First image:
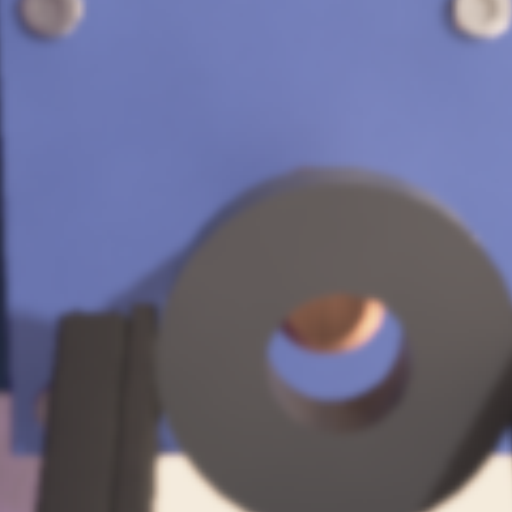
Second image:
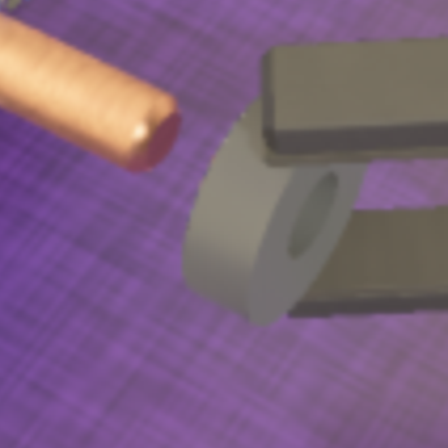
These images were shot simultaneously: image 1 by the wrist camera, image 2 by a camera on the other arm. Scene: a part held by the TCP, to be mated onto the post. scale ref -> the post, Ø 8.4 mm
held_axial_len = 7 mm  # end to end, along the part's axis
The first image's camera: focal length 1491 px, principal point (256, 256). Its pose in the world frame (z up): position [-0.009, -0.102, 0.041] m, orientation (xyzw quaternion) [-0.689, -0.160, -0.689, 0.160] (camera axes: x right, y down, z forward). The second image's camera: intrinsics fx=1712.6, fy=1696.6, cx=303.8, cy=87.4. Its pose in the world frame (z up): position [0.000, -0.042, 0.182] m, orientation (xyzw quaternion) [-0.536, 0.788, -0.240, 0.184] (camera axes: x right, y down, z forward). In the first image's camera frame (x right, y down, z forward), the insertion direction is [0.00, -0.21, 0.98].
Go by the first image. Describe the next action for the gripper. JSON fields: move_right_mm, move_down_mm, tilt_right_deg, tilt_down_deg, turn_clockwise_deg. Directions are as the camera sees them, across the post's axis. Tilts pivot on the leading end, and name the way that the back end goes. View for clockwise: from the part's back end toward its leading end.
{"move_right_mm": 0.1, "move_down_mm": 0.2, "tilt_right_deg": 0, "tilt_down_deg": 0, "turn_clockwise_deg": 0}
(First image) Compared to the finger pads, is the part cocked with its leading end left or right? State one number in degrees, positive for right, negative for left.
-0.4
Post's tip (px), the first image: (327, 303)
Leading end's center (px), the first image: (333, 334)
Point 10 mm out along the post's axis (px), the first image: (334, 339)
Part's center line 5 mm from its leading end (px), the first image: (337, 355)
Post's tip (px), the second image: (163, 139)
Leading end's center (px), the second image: (247, 183)
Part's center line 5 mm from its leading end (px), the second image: (292, 205)
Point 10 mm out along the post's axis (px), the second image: (252, 183)
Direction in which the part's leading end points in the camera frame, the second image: [-0.86, -0.40, 0.32]
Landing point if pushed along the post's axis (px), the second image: (162, 141)
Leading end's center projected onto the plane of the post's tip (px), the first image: (326, 300)
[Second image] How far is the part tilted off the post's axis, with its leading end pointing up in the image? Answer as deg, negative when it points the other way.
-0.1
